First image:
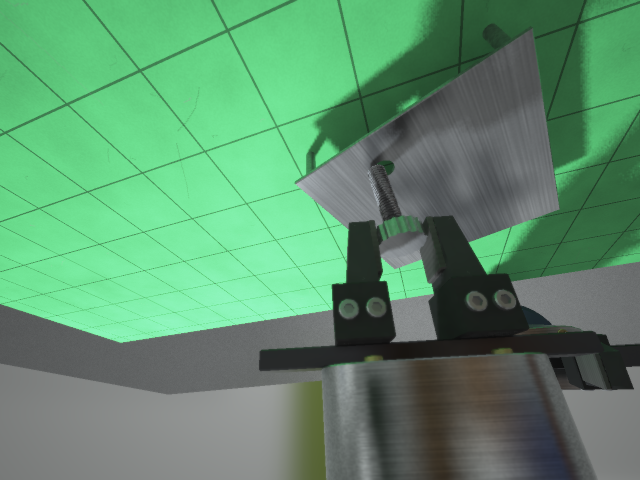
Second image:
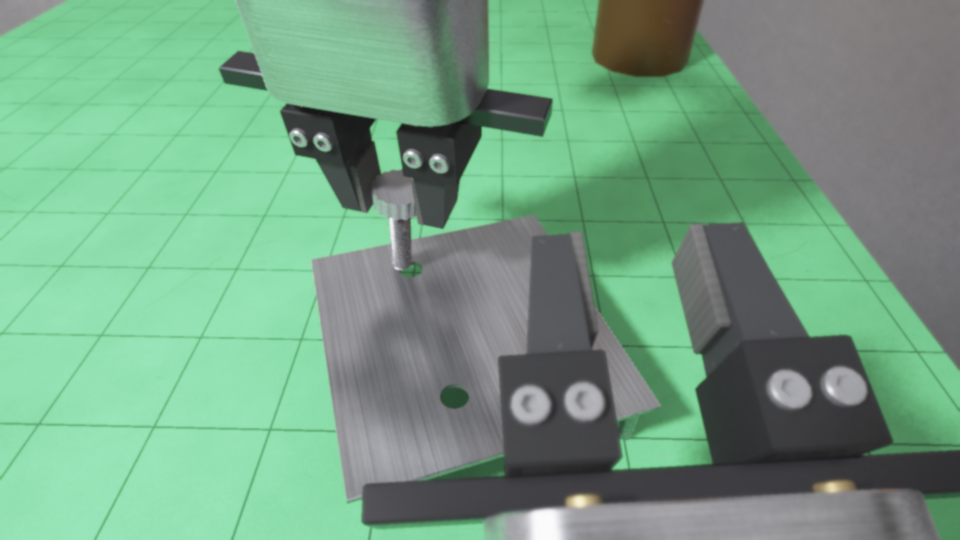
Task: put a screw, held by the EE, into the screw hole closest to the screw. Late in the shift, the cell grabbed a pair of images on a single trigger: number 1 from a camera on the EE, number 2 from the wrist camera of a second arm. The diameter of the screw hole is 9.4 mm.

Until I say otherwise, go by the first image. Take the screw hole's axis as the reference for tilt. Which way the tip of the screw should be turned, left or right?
It should be turned to the right.
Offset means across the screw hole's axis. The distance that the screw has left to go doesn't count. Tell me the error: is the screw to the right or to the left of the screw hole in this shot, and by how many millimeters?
To the left, 3.7 millimeters
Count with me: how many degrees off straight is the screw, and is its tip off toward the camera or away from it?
6 degrees, toward the camera.
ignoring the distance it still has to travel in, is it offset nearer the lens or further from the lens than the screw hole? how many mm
nearer the lens, 1.7 mm
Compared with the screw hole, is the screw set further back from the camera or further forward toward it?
Further forward
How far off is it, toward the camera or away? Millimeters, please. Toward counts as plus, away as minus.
+1.7 mm
